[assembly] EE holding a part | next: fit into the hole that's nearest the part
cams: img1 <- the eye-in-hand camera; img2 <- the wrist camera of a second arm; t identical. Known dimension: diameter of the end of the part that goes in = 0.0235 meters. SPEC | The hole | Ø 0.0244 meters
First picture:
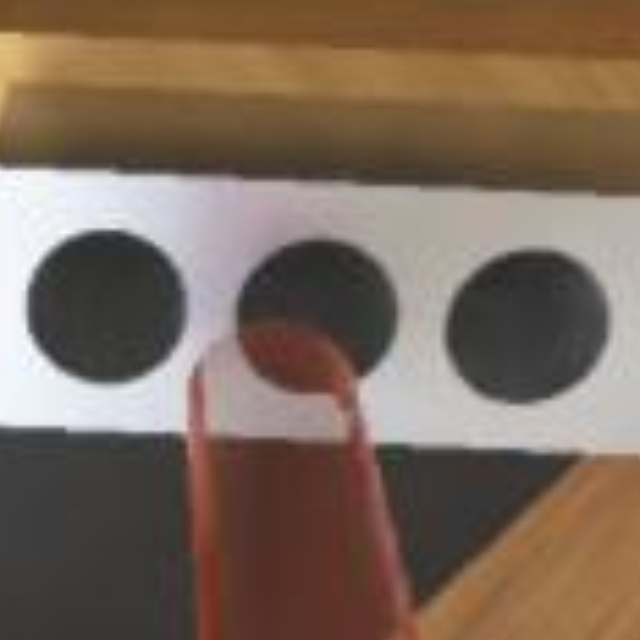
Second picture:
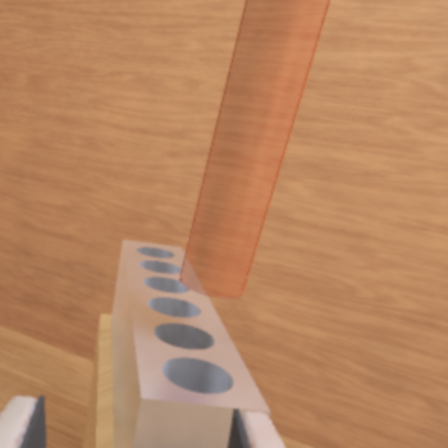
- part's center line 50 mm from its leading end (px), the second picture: [249, 142]
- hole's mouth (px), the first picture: [316, 318]
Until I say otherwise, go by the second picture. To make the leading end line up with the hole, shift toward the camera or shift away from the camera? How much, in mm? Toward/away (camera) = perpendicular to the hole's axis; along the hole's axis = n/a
away, 7 mm
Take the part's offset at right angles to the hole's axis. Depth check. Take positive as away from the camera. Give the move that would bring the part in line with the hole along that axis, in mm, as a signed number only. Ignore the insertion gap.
+7
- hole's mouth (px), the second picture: [184, 335]
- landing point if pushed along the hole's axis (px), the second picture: [197, 345]
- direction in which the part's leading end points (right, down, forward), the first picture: [0.03, -0.50, 0.87]
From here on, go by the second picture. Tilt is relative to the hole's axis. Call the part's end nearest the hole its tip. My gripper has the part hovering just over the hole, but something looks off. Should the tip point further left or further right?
Further right.
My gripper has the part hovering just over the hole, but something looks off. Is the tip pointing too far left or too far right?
Too far left.
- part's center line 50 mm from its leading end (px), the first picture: [296, 566]
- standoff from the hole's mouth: 23 mm
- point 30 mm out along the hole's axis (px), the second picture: [199, 263]
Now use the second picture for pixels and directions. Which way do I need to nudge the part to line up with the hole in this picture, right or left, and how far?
Left, 6 mm
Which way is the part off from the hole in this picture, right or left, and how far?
Right, 6 mm
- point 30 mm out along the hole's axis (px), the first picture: [333, 389]
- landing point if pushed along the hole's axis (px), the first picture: [262, 340]
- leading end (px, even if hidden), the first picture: [270, 396]
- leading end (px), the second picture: [210, 287]
